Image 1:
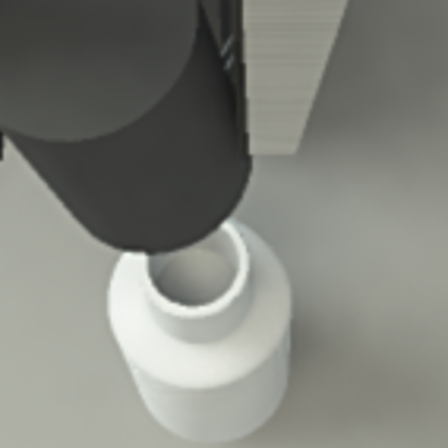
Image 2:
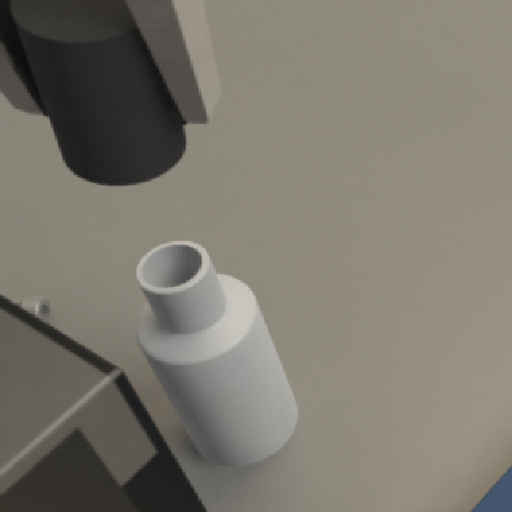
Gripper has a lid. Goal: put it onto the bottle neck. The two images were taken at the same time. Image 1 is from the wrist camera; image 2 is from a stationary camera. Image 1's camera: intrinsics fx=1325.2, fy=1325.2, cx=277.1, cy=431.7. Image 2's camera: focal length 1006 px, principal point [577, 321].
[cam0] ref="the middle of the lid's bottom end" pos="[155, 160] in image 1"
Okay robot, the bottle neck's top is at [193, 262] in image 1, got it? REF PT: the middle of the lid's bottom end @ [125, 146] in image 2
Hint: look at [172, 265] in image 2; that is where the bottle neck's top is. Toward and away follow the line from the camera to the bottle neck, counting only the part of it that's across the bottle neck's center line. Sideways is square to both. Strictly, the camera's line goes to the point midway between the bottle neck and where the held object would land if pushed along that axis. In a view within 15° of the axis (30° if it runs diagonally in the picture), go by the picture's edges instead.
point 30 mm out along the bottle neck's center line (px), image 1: [176, 174]
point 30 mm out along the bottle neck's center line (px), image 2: [120, 156]
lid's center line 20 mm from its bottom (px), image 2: [99, 55]
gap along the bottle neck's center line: 0.0328 m
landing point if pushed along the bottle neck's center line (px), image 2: [181, 267]
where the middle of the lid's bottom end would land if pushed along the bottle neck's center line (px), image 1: [177, 259]
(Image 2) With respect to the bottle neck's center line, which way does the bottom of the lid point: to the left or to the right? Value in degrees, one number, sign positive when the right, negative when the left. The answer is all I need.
-7
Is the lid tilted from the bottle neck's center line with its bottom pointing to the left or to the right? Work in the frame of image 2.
left
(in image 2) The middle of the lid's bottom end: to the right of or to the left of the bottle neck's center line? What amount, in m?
0.0014 m right
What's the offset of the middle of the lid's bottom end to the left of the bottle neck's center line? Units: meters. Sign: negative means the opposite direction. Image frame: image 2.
-0.0014
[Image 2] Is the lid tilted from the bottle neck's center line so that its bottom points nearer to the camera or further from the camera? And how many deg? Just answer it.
4° further
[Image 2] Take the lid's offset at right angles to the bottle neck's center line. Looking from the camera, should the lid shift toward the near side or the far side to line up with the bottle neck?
Far side
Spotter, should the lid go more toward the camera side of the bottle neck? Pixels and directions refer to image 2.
No
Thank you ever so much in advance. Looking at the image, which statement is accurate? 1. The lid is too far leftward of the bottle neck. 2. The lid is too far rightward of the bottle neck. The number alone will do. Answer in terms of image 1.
1
